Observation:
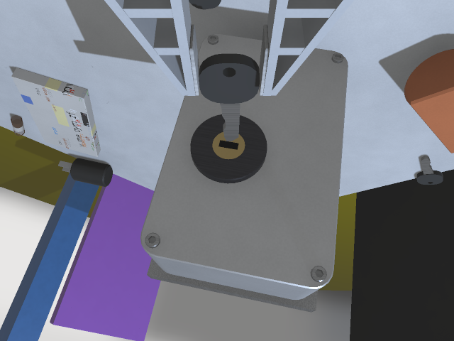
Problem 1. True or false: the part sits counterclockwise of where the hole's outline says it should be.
True.
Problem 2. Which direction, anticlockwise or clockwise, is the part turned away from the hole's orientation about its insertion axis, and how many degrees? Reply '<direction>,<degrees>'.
anticlockwise,11.4
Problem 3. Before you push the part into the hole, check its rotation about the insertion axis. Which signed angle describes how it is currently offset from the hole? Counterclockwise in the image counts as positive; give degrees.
+11.4°
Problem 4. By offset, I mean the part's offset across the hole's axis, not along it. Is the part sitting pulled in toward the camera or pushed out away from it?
Pushed out away from the camera, 0.9 mm.
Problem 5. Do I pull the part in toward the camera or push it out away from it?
Pull it in toward the camera, 0.9 mm.
